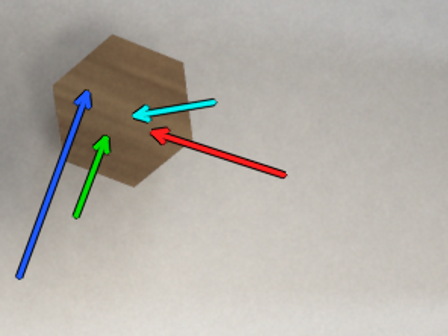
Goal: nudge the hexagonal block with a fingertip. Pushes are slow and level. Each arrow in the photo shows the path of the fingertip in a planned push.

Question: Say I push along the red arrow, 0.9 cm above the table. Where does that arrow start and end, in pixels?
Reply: From (283, 175) to (153, 132)

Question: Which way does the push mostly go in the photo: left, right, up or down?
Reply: left

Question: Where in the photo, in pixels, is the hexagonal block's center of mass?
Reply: (116, 117)

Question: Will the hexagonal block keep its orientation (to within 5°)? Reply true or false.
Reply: true
